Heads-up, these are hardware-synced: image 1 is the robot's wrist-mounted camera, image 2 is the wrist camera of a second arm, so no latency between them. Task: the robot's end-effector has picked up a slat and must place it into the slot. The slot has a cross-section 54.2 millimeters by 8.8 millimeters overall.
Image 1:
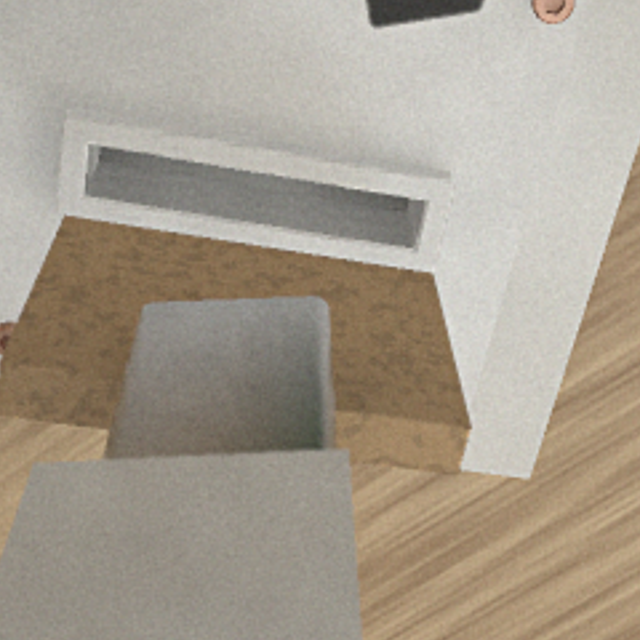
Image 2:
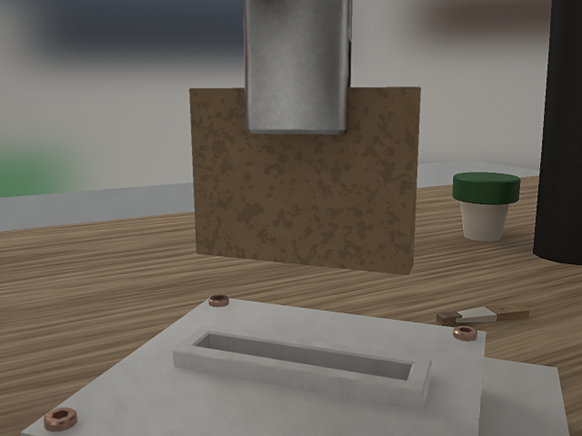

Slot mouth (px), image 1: (256, 199)
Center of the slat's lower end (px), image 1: (249, 265)
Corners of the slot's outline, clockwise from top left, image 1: (88, 145), (426, 202), (414, 250), (83, 196)
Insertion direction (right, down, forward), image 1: [-0.06, -0.47, 0.88]
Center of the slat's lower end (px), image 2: (300, 260)
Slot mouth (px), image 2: (299, 353)
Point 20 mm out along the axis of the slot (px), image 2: (299, 276)
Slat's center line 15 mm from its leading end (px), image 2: (300, 198)
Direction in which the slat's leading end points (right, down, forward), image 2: [0.01, 0.98, 0.22]
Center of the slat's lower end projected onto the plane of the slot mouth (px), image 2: (300, 352)
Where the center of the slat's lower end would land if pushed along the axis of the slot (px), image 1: (255, 201)
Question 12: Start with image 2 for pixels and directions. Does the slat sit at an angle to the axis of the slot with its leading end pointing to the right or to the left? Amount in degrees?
Right, 0.1°
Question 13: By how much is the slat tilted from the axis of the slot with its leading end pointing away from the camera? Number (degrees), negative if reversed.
0.0
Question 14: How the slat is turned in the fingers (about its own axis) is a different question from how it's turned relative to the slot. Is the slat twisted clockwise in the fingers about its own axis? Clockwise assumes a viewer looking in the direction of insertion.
Yes
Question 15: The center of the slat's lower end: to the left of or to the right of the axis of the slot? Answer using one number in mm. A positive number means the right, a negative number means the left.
0.3
